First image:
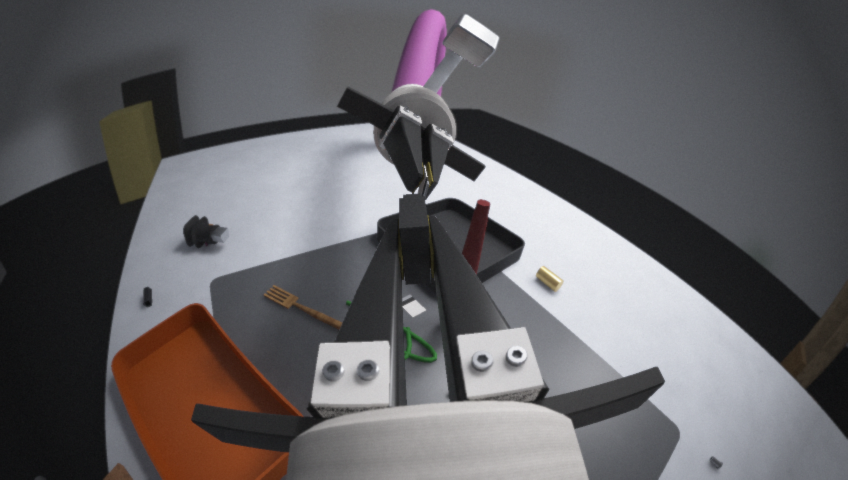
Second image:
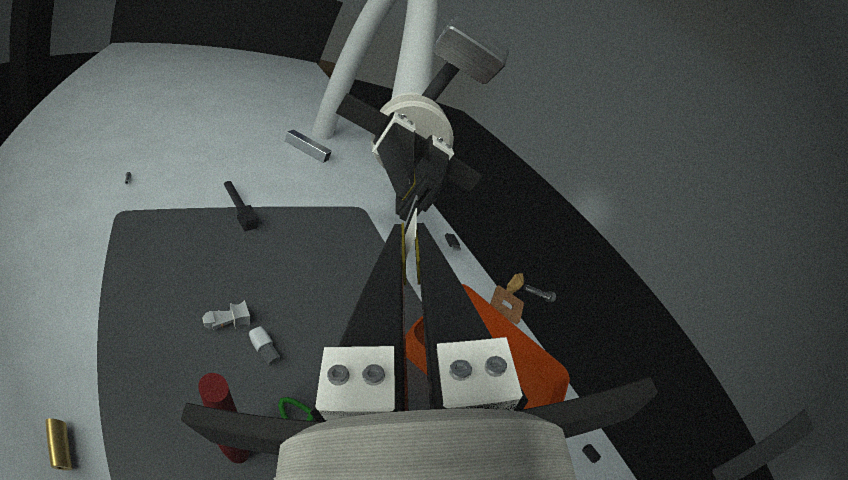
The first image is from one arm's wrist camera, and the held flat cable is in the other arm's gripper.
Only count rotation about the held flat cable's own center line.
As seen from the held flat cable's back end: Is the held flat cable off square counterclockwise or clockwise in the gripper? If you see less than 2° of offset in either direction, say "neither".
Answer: clockwise
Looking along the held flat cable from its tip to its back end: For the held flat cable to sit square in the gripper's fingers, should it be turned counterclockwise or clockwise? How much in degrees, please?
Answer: clockwise, 19°
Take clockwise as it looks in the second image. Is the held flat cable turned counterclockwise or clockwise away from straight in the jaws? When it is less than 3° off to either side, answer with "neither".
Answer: clockwise
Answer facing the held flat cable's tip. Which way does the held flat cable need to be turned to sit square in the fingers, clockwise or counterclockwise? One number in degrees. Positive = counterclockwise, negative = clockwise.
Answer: -19
